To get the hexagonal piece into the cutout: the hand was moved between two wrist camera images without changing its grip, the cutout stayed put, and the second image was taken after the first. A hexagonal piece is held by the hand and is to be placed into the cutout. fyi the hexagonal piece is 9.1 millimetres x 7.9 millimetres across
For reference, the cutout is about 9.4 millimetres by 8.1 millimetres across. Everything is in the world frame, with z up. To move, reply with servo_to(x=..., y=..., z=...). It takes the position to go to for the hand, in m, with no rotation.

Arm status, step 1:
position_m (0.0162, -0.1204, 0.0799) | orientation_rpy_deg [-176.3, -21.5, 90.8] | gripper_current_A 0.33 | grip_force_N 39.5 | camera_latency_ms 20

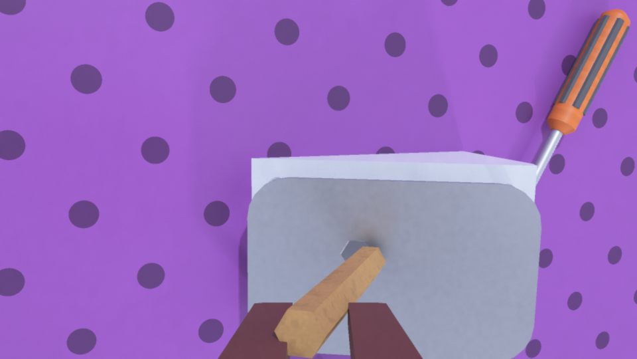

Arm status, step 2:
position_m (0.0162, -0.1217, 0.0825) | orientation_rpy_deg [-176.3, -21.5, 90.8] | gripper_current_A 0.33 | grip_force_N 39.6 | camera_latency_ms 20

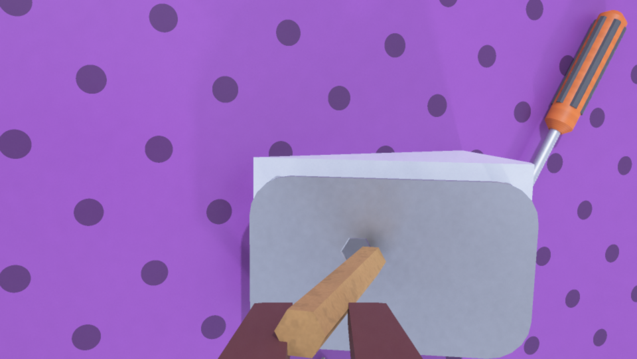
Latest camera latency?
20 ms
